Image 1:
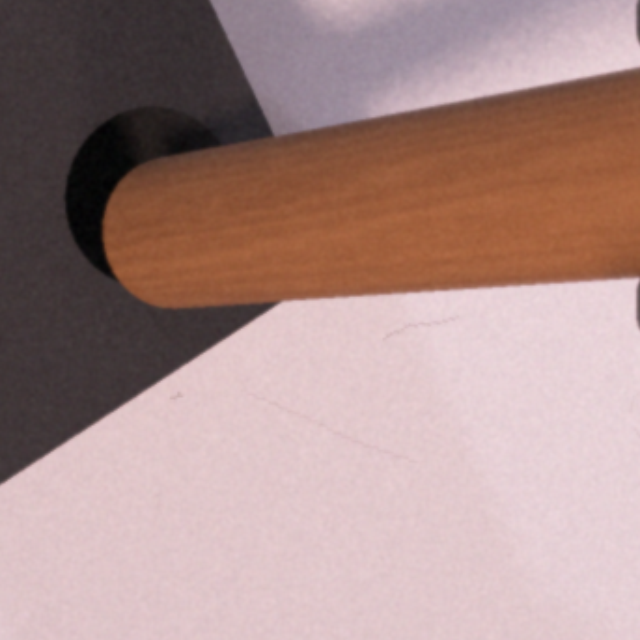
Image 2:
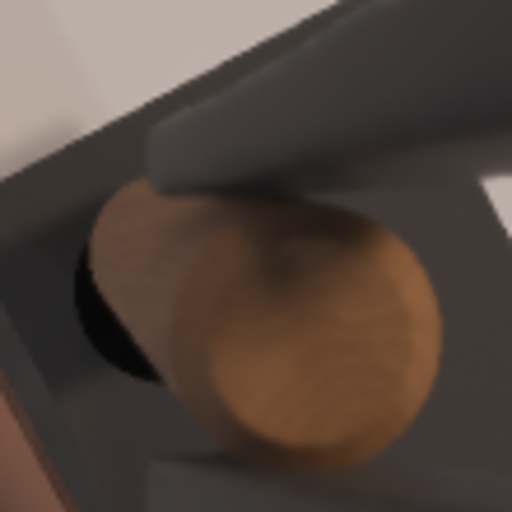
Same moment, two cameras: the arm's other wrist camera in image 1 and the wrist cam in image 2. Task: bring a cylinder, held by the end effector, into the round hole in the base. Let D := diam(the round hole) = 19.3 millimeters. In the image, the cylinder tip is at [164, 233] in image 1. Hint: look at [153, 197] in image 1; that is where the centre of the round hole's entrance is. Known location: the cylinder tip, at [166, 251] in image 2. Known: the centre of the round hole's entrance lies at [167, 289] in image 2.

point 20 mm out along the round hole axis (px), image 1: [239, 205]
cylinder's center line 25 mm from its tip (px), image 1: [294, 217]
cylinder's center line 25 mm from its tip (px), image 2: [191, 267]
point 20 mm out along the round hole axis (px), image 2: [204, 280]
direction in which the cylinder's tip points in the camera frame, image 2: [-0.08, -0.09, 0.99]
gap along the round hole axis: 1.9 mm
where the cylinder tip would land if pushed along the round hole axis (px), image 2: [163, 252]
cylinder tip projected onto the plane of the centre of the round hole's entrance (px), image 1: [156, 232]

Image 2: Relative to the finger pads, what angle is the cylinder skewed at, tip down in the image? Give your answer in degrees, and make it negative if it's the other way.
-5

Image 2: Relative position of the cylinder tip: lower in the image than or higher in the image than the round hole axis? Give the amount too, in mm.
3.8 mm higher

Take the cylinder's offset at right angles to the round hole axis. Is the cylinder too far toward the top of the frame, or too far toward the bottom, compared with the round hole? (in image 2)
Too far toward the top

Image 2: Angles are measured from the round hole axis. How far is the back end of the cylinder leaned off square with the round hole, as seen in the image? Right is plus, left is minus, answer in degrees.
-5°

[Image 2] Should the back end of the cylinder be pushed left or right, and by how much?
Right, 5°

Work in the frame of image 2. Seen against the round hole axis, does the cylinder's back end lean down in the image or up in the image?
down

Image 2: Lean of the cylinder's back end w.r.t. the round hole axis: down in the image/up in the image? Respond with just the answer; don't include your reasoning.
down

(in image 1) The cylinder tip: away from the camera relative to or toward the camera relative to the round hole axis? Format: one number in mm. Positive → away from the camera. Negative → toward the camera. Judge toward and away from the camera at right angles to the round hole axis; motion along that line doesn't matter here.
0.8

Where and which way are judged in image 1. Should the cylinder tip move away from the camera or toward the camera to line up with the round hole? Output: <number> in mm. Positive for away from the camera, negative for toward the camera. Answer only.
-0.8
